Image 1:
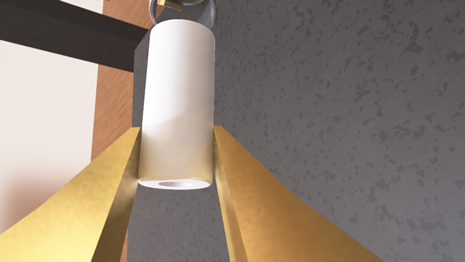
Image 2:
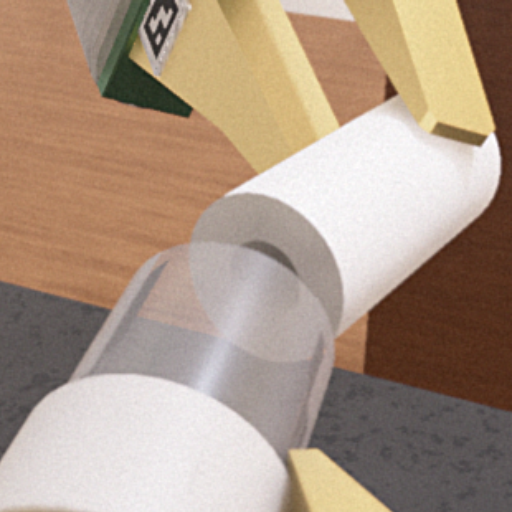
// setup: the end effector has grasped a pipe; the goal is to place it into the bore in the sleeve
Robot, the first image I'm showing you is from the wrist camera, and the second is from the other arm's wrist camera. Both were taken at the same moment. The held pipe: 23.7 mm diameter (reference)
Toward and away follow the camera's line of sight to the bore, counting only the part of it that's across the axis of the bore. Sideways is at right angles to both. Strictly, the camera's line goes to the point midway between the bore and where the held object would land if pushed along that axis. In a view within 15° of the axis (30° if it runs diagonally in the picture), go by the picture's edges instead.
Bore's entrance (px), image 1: (183, 13)
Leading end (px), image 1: (183, 39)
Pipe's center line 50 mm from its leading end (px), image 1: (176, 172)
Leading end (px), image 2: (264, 280)
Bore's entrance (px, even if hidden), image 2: (227, 336)
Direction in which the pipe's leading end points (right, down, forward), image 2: [-0.50, 0.48, -0.73]
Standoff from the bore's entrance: 14.2 mm
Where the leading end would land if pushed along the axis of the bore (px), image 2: (236, 342)
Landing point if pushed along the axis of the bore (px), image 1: (183, 16)
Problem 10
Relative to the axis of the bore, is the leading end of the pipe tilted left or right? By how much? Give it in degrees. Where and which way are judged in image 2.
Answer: Left, 19°
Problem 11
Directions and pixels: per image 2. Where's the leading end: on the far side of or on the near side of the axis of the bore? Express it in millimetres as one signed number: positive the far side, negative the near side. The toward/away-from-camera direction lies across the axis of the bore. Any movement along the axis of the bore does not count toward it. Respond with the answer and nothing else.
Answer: 0.2
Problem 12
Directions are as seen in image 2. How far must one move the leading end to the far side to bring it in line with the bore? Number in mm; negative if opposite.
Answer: -0.2
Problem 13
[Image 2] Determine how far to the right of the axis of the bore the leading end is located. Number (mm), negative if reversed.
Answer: 1.2
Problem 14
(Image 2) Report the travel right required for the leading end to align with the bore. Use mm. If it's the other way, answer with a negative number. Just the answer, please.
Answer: -1.2
